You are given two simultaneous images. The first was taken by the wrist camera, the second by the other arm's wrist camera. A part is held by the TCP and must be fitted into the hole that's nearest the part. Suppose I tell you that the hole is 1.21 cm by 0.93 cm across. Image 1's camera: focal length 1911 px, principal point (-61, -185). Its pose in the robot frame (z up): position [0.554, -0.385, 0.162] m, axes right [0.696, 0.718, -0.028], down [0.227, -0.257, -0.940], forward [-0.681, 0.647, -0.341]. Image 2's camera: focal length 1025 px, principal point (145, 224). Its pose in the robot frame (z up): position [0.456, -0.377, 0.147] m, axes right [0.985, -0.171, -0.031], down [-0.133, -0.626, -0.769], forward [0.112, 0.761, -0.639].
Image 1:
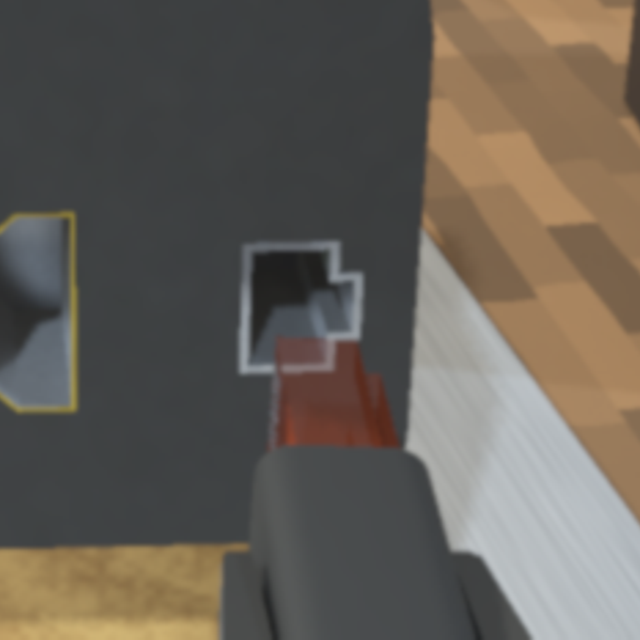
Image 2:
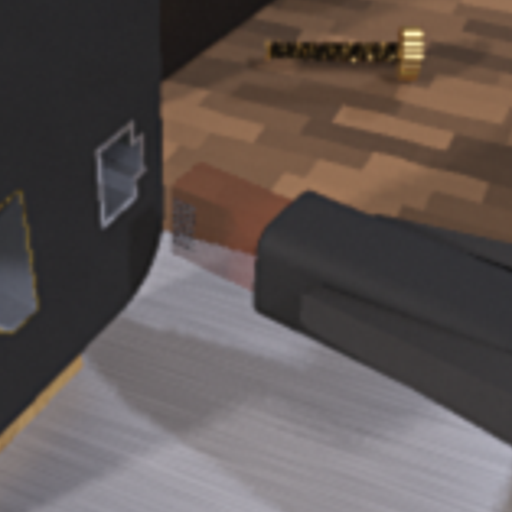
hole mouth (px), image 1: (289, 308)
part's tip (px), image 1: (311, 394)
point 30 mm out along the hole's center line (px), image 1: (358, 543)
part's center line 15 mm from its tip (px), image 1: (336, 518)
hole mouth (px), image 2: (117, 175)
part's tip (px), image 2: (184, 207)
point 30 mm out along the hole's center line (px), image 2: (312, 251)
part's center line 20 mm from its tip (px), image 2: (314, 265)
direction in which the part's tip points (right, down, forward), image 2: [-0.80, -0.38, 0.48]
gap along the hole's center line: 11 mm
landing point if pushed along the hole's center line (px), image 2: (117, 180)
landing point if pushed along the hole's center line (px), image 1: (288, 317)
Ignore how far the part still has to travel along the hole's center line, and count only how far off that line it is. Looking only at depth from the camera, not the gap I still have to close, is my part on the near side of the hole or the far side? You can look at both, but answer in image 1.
It's on the far side.
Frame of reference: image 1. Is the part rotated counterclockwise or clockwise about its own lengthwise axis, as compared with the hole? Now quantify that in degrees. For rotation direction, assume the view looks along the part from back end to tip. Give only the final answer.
2° clockwise
